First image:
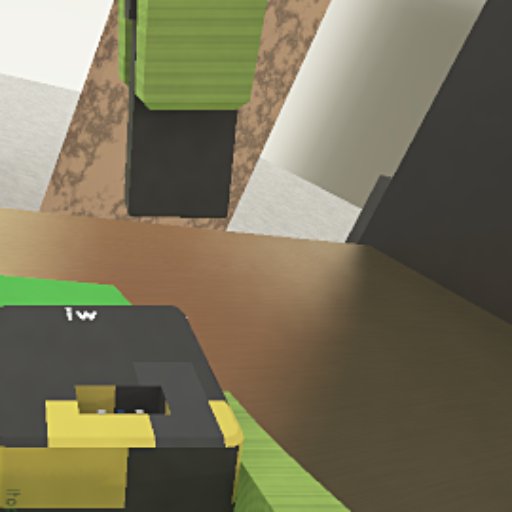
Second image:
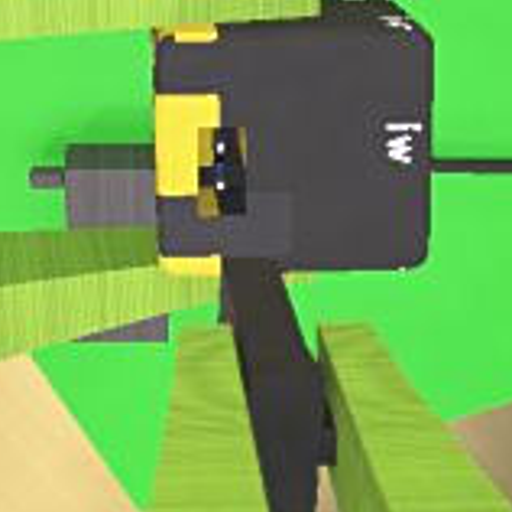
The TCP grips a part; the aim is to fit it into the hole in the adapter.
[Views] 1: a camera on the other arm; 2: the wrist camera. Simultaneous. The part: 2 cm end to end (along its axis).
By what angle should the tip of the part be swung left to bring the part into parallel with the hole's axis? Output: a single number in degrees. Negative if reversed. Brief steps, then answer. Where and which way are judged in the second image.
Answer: Tip at (245, 307)
10 mm back along its center line: (262, 371)
If it were straight, that would be at (258, 372)
The difference has a component of 3.4 px right
At about 13.55 px/mm, that's 3.4 / 13.55 = 0.3 mm
Its back end leans asin(0.3 / 10) = 2° that way, so its tip points left
Answer: -2
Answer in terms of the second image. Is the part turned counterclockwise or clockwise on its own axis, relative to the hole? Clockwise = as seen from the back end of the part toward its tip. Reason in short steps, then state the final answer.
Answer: Across its tip, its midline runs from (217, 307) to (272, 308)
Matched to the hole, that would run from (217, 308) to (272, 306)
So it's rolled about 4° clockwise
Answer: Clockwise
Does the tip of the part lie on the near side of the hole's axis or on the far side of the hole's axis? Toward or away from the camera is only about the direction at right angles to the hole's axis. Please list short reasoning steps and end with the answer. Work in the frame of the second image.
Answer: The second image: tip at (245, 307), hole at (221, 171)
The first image: tip at (173, 210), hole at (121, 399)
Let g be the gap along the axis, d the offset away from the second image's camera, and s the offset to the right in the second image
s ≈ -0.6 mm
In the second image it looks 11.1 mm out along the axis: 0.36 g + 0.93 d + 0.01 s = 11.1
In the first image it looks 17.6 mm out along the axis: 0.81 g + 0.21 d + 0.54 s = 17.6
Solving: g = 21.2 mm, d = 3.8 mm
Answer: Far side
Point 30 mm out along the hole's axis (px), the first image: (137, 117)
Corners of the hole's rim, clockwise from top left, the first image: (75, 385), (161, 385), (170, 414), (78, 414)
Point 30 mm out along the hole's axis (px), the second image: (254, 315)
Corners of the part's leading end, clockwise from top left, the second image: (220, 255), (275, 257), (268, 358), (215, 357)
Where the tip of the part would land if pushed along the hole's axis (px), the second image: (223, 209)
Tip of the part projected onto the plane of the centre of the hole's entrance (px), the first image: (158, 398)
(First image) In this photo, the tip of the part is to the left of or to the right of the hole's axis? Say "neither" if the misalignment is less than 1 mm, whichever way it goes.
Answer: Right
